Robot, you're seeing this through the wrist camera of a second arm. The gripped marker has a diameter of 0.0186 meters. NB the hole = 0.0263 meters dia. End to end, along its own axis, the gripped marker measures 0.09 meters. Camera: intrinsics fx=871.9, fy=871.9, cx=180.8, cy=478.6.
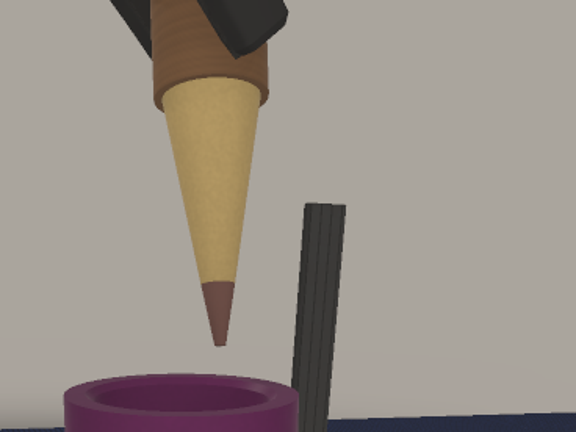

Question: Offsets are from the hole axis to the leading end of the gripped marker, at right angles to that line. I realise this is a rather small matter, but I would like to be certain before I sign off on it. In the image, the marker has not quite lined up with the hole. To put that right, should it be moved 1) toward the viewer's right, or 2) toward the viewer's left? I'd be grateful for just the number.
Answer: 2

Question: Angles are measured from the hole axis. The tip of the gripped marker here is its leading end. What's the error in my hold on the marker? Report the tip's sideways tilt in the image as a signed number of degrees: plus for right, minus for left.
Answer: 2.5°

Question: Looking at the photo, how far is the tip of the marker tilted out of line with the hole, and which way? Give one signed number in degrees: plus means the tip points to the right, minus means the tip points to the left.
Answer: 2.5°

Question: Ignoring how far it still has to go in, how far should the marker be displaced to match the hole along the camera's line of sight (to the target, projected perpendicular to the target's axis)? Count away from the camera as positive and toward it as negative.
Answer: -15 mm

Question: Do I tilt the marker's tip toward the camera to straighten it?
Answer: No.
